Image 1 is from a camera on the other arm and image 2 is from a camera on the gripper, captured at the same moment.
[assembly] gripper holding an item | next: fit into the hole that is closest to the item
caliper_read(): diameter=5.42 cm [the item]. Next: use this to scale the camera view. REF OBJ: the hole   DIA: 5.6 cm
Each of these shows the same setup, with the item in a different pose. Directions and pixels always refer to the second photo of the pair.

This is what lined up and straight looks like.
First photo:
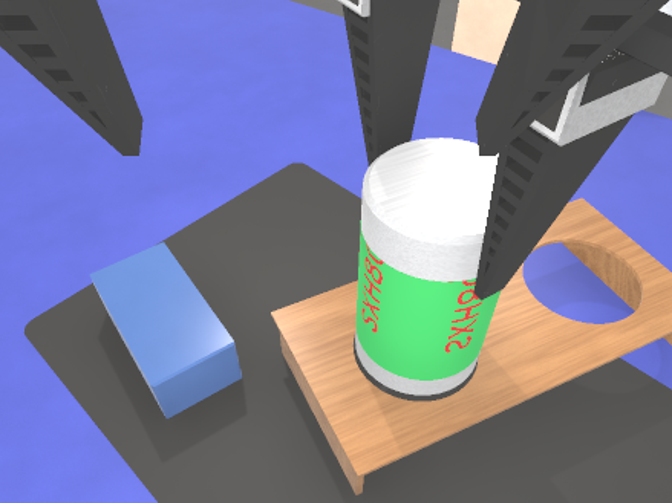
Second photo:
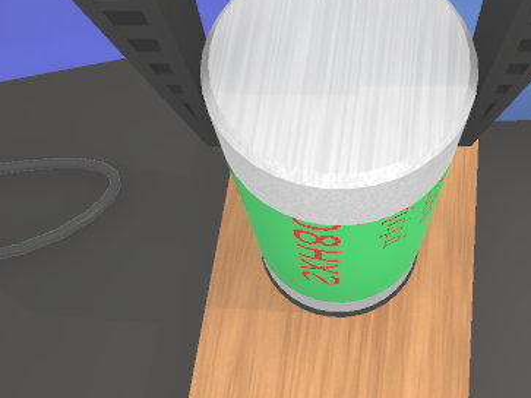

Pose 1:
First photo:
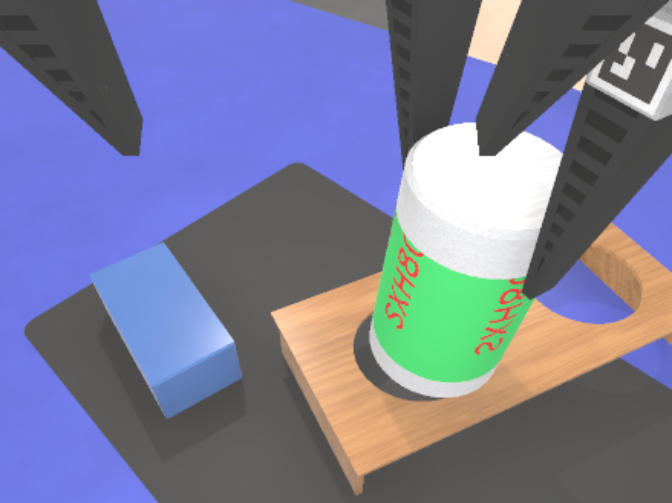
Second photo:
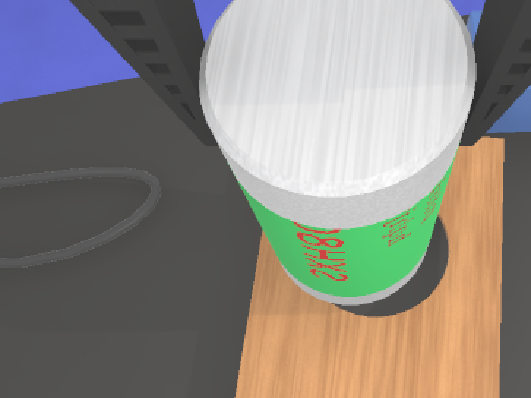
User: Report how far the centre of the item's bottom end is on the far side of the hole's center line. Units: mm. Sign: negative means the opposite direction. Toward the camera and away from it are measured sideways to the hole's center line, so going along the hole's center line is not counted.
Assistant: -1
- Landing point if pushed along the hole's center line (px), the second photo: [350, 245]

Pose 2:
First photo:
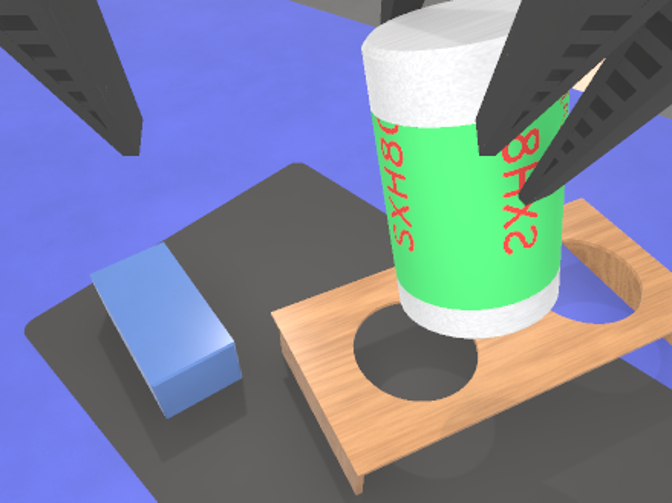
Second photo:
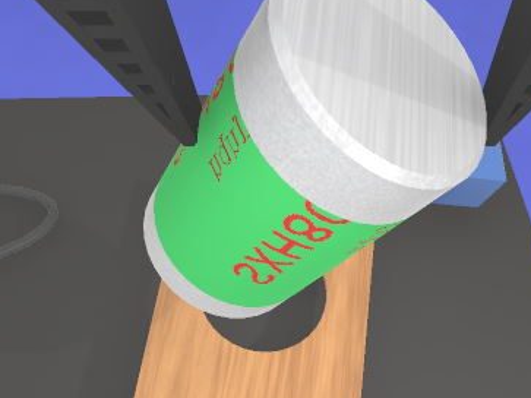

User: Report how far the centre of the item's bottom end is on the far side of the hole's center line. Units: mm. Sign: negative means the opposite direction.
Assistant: -9
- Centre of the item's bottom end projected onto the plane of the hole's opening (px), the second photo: [216, 293]

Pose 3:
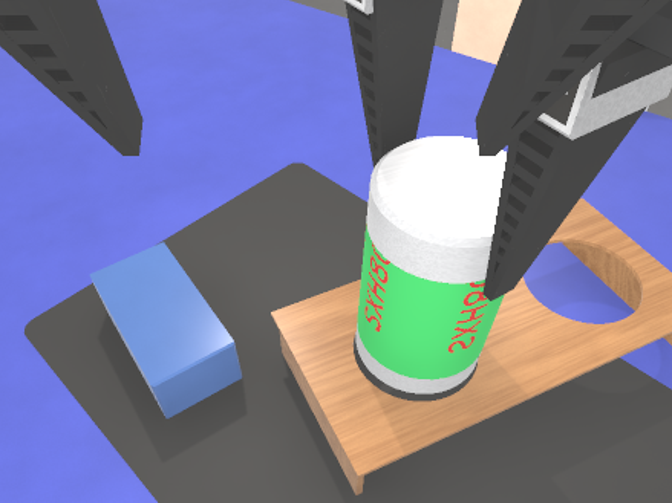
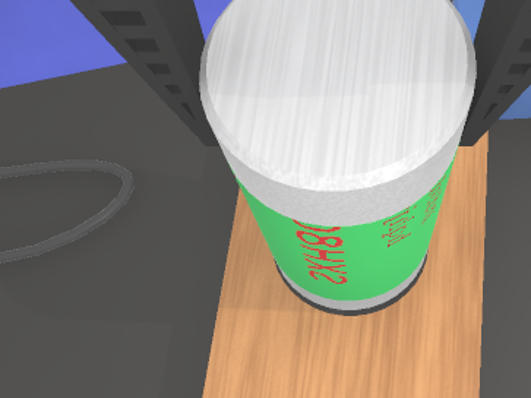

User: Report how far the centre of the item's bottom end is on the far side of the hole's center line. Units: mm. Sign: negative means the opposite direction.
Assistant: 0
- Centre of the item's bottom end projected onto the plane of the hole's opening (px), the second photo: [350, 240]

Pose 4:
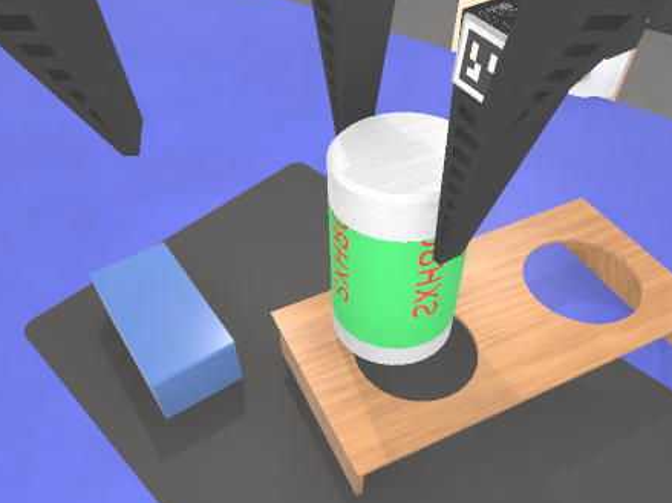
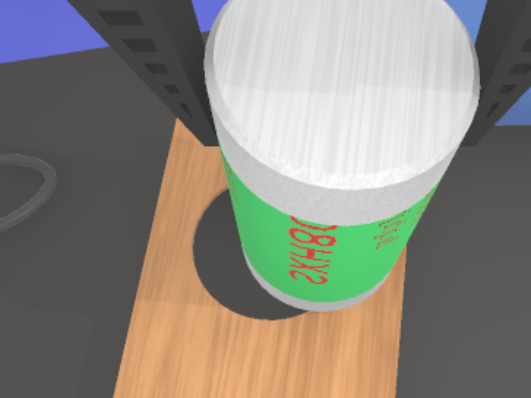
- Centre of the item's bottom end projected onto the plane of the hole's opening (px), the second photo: [320, 240]

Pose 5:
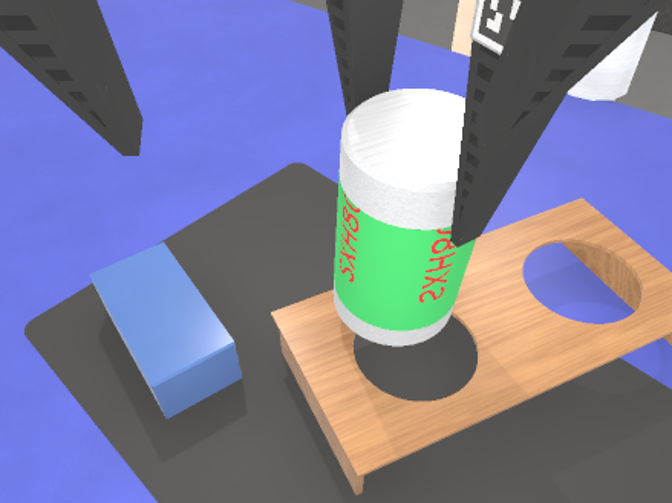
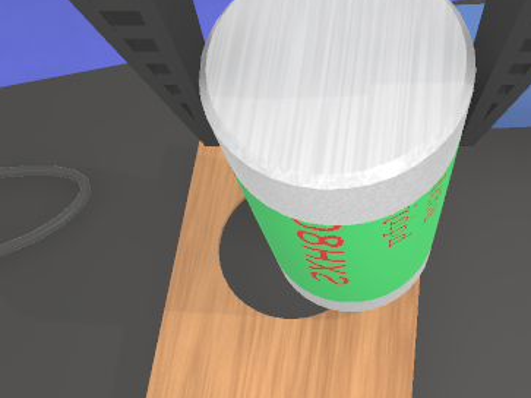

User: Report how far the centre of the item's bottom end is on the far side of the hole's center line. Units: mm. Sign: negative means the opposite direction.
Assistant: -4
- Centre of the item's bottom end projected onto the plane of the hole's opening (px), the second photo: [351, 250]
